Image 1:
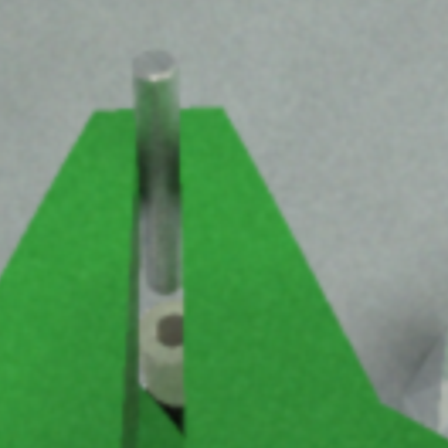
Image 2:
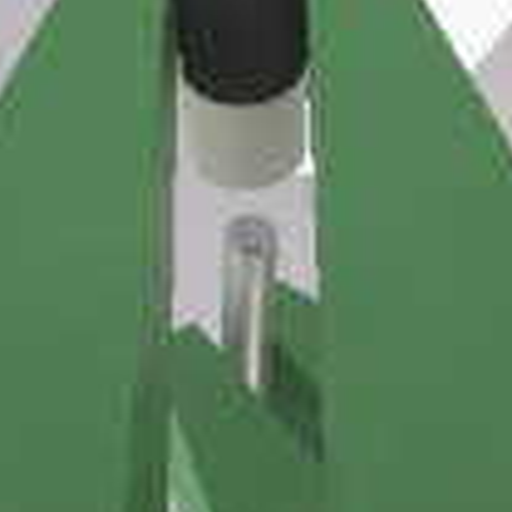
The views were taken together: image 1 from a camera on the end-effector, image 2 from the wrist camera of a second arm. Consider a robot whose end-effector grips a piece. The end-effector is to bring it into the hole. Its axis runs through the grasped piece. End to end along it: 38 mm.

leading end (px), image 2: (251, 230)
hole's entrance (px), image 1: (173, 330)
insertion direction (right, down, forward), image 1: [0.10, 0.77, 0.63]
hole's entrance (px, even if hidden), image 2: (247, 145)
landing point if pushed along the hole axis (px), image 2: (247, 145)
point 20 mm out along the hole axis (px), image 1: (157, 238)
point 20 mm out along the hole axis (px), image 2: (254, 292)
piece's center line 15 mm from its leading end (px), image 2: (246, 337)
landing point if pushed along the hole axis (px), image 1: (173, 330)

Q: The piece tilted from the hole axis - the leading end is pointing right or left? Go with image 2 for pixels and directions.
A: right

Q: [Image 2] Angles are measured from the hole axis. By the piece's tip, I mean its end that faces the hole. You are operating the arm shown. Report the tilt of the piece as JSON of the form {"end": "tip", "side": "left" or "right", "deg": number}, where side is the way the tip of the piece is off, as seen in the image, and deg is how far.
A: {"end": "tip", "side": "right", "deg": 3.8}
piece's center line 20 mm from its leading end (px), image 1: (160, 177)
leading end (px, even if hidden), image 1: (165, 281)
